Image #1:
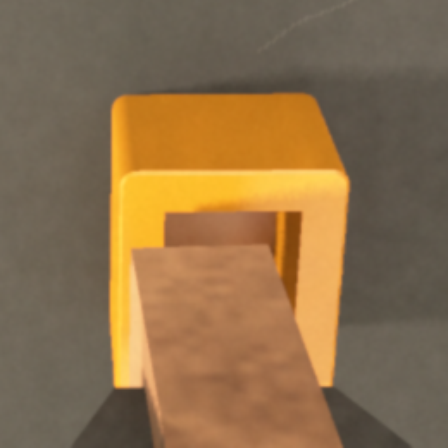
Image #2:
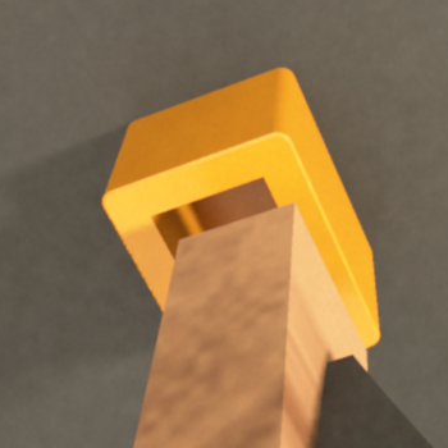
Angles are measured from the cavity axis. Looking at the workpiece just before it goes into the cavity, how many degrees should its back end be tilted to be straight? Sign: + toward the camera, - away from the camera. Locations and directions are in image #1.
-2°

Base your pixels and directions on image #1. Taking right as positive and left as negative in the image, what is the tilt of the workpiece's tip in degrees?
-2°

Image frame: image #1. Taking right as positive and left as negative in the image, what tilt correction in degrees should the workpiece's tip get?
2°

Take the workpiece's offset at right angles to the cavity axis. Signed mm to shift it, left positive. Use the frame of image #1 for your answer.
-5 mm

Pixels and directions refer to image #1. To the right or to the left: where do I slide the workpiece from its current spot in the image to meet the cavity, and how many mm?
To the right, 5 mm

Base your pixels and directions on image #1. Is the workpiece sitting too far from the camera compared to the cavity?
No

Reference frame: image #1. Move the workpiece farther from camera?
Yes
